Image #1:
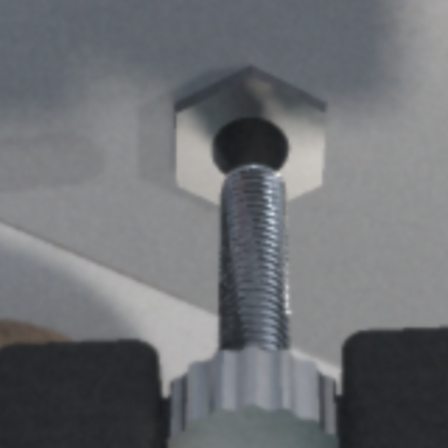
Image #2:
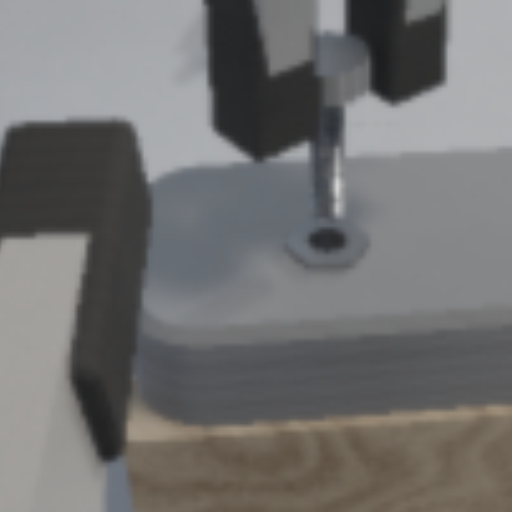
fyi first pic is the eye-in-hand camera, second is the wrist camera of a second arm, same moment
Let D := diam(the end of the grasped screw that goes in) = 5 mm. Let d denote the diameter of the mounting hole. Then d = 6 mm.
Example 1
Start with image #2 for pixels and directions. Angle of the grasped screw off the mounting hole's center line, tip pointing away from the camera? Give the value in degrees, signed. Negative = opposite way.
+2
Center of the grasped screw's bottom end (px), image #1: (253, 189)
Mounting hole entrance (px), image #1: (250, 150)
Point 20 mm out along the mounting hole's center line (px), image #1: (257, 327)
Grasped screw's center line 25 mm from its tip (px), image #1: (253, 440)
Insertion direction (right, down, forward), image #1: [-0.01, -0.76, 0.65]
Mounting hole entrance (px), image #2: (327, 240)
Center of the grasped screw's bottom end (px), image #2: (328, 213)
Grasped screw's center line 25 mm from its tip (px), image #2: (326, 69)
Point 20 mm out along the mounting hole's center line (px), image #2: (326, 126)
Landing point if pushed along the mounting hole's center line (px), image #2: (328, 239)
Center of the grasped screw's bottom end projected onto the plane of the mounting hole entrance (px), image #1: (252, 150)

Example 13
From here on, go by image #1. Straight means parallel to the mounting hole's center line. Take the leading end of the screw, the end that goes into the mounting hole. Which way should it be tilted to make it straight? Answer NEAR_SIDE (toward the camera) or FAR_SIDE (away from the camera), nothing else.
FAR_SIDE

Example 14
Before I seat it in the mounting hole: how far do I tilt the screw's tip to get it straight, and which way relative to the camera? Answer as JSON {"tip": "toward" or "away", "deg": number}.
{"tip": "away", "deg": 2}
